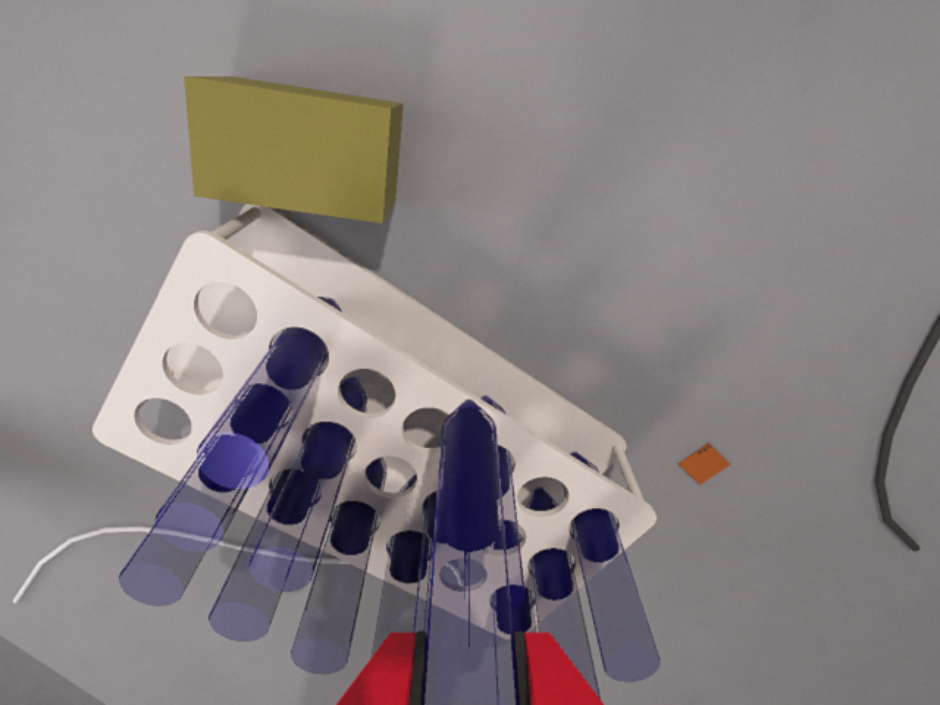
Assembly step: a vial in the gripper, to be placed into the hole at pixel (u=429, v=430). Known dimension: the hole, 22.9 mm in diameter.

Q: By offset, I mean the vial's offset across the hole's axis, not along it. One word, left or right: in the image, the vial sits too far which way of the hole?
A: right

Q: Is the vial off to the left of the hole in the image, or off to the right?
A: It's off to the right.

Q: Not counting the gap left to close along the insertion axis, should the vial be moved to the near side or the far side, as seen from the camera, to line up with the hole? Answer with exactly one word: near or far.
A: far

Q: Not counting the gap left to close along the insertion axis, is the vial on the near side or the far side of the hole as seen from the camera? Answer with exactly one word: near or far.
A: near

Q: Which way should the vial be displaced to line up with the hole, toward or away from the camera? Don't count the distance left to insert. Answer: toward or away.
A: away
